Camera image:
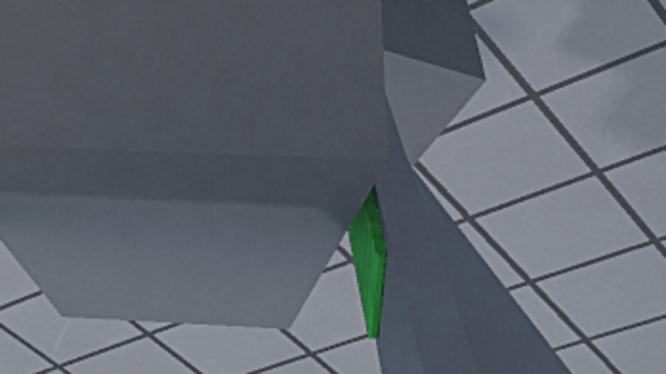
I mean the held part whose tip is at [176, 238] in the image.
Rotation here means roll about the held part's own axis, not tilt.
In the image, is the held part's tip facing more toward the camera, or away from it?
Away
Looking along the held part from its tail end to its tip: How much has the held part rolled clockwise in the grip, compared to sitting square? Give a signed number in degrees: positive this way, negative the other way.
2
